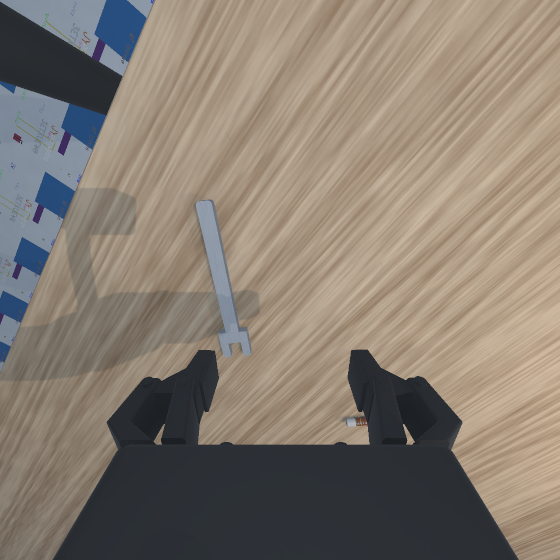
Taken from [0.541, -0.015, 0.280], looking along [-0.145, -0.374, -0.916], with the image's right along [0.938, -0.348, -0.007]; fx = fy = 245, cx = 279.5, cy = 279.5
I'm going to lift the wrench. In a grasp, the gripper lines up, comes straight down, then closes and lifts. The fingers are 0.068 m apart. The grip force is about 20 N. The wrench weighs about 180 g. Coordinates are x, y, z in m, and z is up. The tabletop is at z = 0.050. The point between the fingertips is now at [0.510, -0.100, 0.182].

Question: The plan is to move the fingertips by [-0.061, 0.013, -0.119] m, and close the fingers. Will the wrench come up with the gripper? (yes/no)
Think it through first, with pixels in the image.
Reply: Open fingertips: [184, 284] and [253, 284]
Their height above the table: 0.013 m
Way in: clear.
Between the pads: nothing. They close 0.004 m short of it.
Answer: no

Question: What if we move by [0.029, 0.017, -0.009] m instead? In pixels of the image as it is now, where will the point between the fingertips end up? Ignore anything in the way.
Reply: [326, 312]

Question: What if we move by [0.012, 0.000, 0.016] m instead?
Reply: [307, 382]
